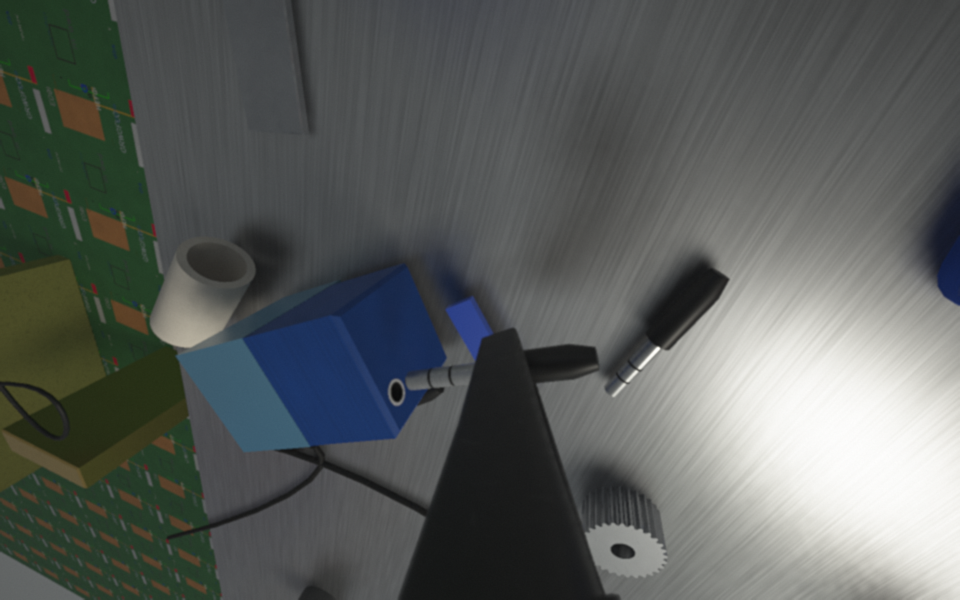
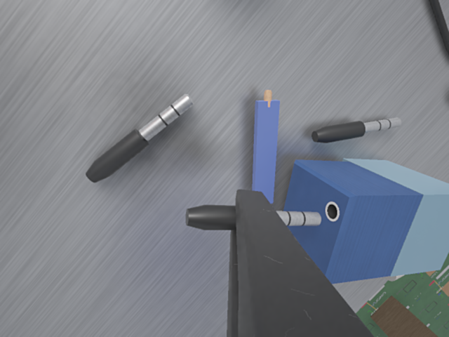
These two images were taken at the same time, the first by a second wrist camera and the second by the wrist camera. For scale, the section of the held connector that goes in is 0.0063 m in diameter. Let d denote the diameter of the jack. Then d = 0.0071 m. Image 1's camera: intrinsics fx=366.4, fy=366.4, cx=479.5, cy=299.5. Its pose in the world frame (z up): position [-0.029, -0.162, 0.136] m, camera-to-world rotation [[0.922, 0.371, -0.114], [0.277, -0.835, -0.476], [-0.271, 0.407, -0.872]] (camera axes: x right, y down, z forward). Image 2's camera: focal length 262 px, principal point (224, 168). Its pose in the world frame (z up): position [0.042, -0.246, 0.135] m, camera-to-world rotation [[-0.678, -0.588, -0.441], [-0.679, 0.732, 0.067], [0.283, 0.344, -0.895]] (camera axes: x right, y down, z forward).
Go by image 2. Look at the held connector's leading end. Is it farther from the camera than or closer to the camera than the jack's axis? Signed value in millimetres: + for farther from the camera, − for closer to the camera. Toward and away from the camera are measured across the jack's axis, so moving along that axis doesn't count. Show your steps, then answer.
Image 2: leading end at (318, 218), jack at (332, 211)
Image 1: leading end at (408, 380), jack at (396, 392)
Let g be the gap along the axis, d the offset away from image 2's camera, and s the offset downward in image 2
s ≈ 3.1 mm
In image 2 it looks 6.4 mm out along the axis: 0.76 g + 0.64 d - 0.01 s = 6.4
In image 1 it looks -3.1 mm across the axis (down is positive): -0.9 d - 0.44 s = -3.1
Solving: g = 6.8 mm, d = 1.9 mm
Answer: 1.9

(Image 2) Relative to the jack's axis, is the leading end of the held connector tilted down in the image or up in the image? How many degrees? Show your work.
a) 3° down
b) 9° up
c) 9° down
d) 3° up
Leading end at (318, 218)
50 mm back along its center line: (214, 217)
If it were straight, that would be at (214, 223)
The difference has a component of 5.9 px up in the image
At about 2.52 px/mm, that's 5.9 / 2.52 = 2.3 mm
Its tail end leans asin(2.3 / 50) = 3° that way, so its leading end points down in the image
Answer: a

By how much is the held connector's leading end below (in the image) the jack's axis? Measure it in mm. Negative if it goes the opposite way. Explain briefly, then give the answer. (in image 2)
Leading end at (318, 218), jack at (332, 211)
Gap along the axis ≈ 6.7 mm
Pushed straight in, it lands at (330, 218)
Its miss has a component of 6.8 px down in the image
Scale that way ≈ 2.17 px/mm
Offset = 6.8 / 2.17 = 3.1 mm
Answer: 3.1

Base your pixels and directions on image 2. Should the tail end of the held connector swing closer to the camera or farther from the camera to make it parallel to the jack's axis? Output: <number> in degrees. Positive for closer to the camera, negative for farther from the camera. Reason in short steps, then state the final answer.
If it were straight, the held connector would be seen about 53° from end-on
It's seen about 52° from end-on
Its tail end leans 53 - 52 = 1° closer to the camera, so its leading end points farther from the camera
Answer: -1
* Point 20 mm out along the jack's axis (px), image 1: (446, 384)
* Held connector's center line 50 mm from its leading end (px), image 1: (556, 363)
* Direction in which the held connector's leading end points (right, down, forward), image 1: [-0.92, 0.18, 0.35]
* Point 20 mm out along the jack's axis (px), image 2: (295, 212)
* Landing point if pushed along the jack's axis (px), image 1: (392, 383)

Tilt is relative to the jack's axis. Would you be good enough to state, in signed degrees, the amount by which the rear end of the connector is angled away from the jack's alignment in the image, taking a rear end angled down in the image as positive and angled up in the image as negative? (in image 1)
+2°

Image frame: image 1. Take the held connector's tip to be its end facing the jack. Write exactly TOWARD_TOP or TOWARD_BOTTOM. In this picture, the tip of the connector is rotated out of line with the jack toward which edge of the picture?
TOWARD_TOP

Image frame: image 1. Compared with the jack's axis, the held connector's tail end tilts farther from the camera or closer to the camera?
Farther
